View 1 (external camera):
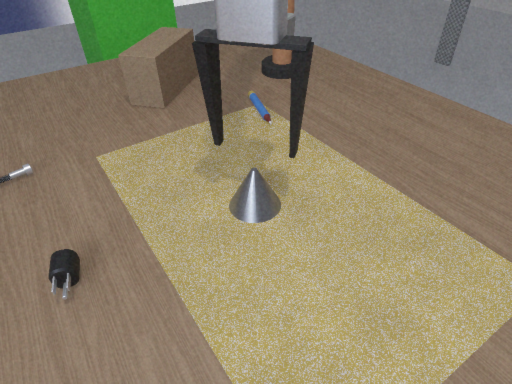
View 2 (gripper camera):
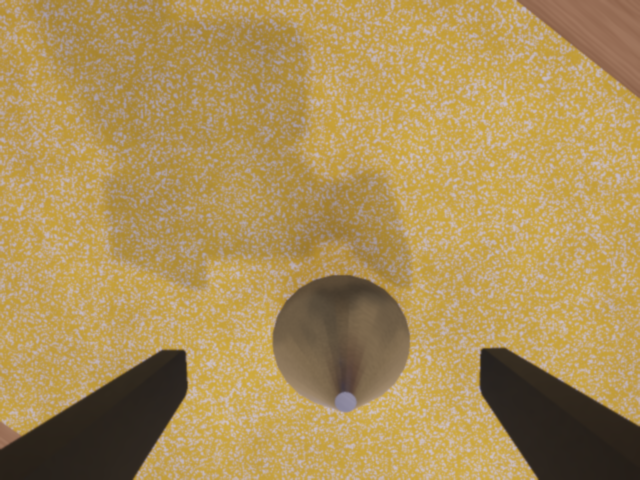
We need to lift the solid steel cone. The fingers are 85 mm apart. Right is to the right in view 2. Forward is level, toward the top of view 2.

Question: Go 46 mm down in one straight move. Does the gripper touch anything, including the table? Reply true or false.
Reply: false
